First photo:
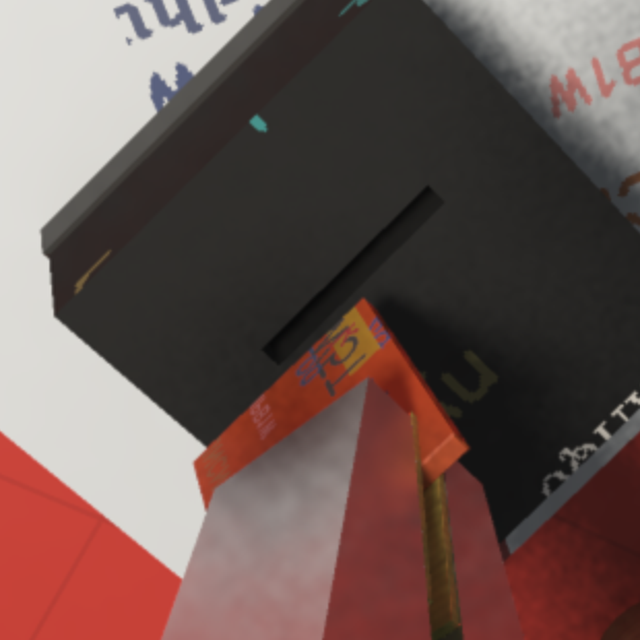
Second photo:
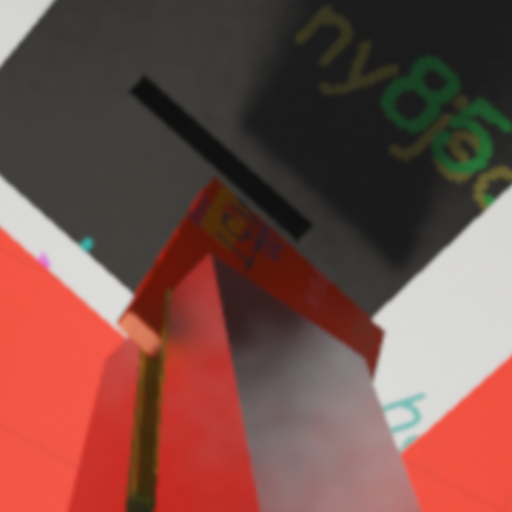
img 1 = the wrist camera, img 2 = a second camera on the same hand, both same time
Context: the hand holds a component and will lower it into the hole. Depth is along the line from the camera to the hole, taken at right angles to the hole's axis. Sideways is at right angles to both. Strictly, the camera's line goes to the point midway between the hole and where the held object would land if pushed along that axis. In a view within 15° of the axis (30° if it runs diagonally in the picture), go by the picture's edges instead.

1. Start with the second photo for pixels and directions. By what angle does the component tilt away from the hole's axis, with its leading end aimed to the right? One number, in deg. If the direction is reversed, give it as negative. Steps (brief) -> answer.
Leading end at (294, 259)
10 mm back along its center line: (276, 300)
If it were straight, that would be at (276, 300)
The difference has a component of 0.0 px to the left
At about 10.35 px/mm, that's 0.0 / 10.35 = 0.0 mm
Its rear end leans asin(0.0 / 10) = 0° that way
Answer: 0

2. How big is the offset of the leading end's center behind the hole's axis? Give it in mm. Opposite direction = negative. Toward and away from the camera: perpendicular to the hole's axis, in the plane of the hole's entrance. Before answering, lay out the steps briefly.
The second photo: leading end at (294, 259), hole at (221, 158)
The first photo: leading end at (284, 385), hole at (353, 276)
Let g be the gap along the axis, d the offset away from the second photo's camera, and s the offset to the right in the second photo
s ≈ 11.9 mm
In the second photo it looks 4.6 mm out along the axis: 0.4 g + 0.91 d - 0.09 s = 4.6
In the first photo it looks 5.3 mm out along the axis: 0.39 g - 0.83 d + 0.4 s = 5.3
Solving: g = 7.6 mm, d = 2.9 mm
Answer: +2.9

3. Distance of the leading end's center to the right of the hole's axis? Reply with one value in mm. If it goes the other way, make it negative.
+11.9

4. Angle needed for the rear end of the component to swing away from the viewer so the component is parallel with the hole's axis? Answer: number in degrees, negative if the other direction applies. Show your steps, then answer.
If it were straight, the component would be seen about 26° from end-on
It's seen about 26° from end-on
Its rear end leans 26 - 26 = 0°
Answer: 0

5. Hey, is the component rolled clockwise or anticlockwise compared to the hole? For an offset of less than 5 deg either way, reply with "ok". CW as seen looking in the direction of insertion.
ok
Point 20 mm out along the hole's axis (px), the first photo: (400, 346)
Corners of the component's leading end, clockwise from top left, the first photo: (192, 461), (363, 297), (376, 310), (206, 473)
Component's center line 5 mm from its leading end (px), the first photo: (293, 406)
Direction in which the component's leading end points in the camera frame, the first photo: [-0.19, -0.26, 0.95]
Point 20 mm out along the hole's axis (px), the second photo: (175, 228)
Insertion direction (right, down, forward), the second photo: [0.23, -0.27, 0.93]
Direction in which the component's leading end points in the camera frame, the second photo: [0.23, -0.27, 0.93]
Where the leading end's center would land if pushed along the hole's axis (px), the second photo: (306, 232)
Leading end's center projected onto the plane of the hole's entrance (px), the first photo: (271, 357)
